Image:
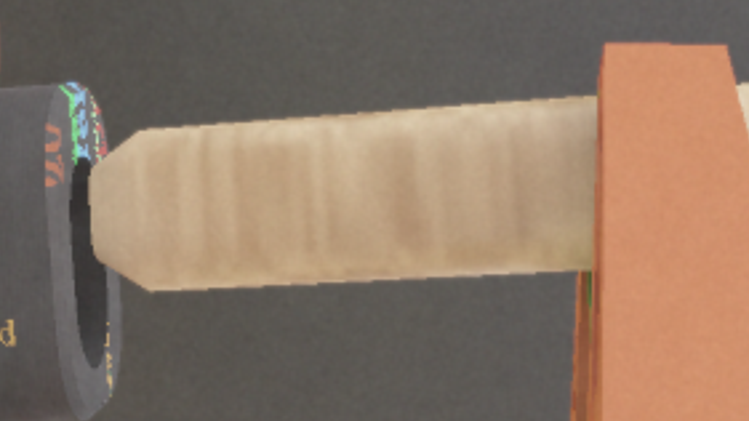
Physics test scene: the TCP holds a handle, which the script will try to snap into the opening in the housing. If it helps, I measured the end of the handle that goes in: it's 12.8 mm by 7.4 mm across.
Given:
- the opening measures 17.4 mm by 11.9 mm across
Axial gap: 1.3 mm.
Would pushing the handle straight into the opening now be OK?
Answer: Not yet. Swing the handle's back end 3° farther from the camera, pivoting on its leading end. Turn it 8° counterclockwise, as seen from its back end. Move the handle 3.9 mm down in the image and 2.0 mm farther from the camera. Then guide it straight in.

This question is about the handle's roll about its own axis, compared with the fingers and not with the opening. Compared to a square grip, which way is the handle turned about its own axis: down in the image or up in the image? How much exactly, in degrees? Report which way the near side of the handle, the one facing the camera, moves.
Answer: down, 30°
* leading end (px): (97, 213)
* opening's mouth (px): (89, 261)
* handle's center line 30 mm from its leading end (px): (482, 189)
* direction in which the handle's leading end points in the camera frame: [-0.96, 0.07, 0.28]
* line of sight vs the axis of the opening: 77°
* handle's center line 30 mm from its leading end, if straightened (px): (482, 191)
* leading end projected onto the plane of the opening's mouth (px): (81, 214)
